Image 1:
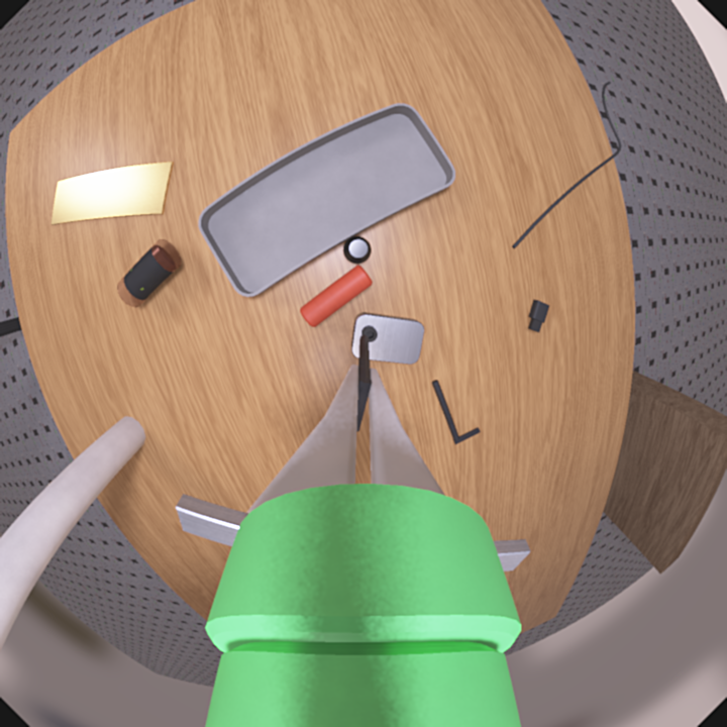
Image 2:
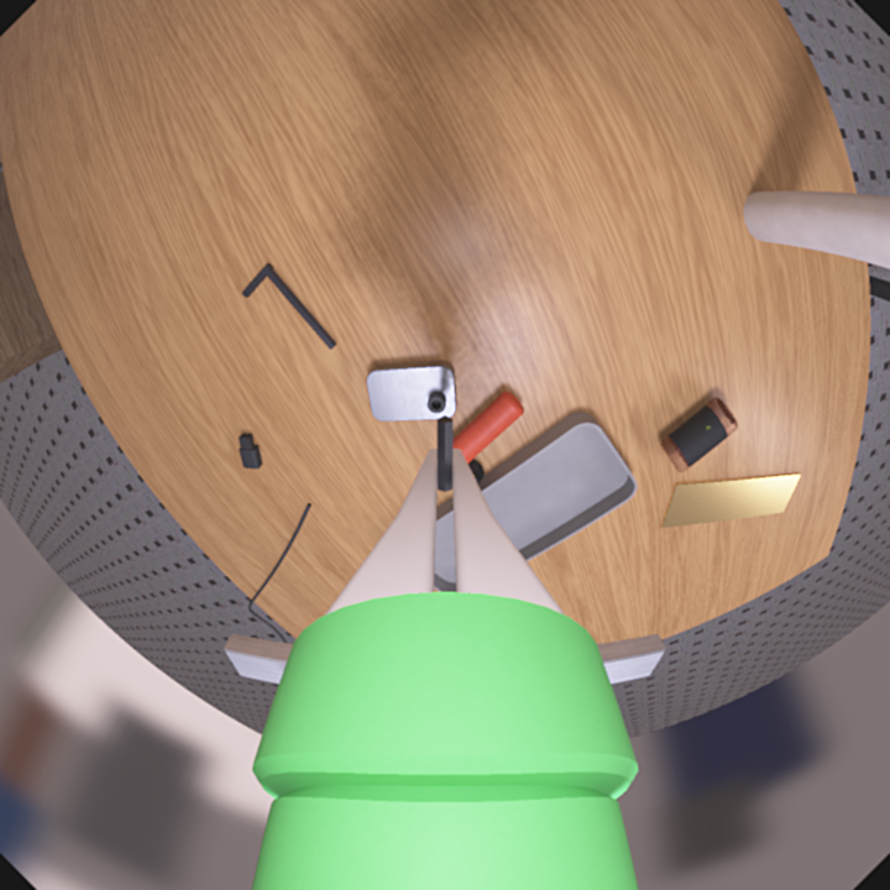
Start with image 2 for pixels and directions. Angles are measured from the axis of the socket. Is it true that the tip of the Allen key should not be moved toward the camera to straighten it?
No
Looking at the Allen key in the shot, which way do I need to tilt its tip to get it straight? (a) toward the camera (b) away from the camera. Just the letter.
a
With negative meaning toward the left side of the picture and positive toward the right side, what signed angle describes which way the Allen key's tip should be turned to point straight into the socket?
+2°
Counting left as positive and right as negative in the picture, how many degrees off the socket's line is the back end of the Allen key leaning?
-2°
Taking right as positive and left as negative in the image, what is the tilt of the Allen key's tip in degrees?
-2°
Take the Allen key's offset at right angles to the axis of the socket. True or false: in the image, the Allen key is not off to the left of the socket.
True
